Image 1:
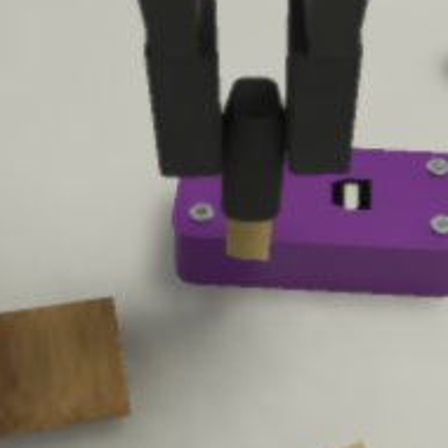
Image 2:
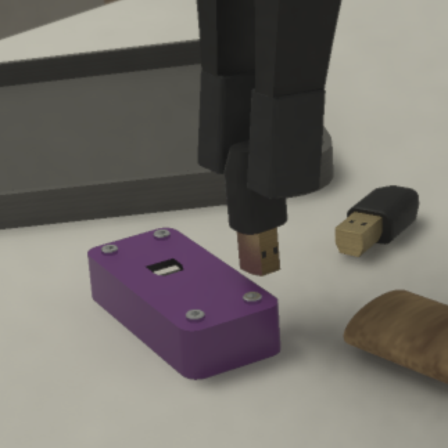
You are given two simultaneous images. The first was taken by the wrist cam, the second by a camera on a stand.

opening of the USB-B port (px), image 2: [166, 267]
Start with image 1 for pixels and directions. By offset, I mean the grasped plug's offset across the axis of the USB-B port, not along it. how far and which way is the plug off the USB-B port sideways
19 mm left
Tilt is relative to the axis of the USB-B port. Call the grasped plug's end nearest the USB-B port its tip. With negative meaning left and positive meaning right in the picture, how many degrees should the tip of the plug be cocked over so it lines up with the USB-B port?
3°
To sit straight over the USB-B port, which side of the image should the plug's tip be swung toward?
Right
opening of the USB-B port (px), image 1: [351, 193]
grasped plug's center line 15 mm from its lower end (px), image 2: [257, 213]
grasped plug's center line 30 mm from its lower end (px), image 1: [255, 110]
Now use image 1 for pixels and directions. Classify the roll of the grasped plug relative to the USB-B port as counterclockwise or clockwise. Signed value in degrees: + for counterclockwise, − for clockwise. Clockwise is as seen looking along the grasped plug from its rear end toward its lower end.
5
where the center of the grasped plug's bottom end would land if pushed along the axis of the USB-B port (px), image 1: [246, 252]
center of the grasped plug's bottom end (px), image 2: [262, 269]
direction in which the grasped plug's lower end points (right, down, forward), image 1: [-0.06, 0.62, 0.78]
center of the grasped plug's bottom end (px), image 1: [246, 243]
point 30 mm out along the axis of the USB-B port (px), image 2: [157, 159]
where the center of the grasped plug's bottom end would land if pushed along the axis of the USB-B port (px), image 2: [262, 277]
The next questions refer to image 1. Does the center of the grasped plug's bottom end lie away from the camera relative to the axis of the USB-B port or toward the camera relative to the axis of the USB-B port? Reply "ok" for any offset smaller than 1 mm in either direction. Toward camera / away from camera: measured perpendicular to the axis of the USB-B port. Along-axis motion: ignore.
toward
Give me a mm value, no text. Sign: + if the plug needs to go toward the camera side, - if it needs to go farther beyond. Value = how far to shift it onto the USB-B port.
-17
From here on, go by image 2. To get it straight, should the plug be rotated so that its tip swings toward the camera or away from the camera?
Away from the camera
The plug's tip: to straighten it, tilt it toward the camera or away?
Away, by 2°.
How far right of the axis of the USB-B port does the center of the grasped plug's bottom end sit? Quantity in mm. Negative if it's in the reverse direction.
24
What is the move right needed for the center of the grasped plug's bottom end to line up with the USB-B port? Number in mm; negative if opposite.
-24
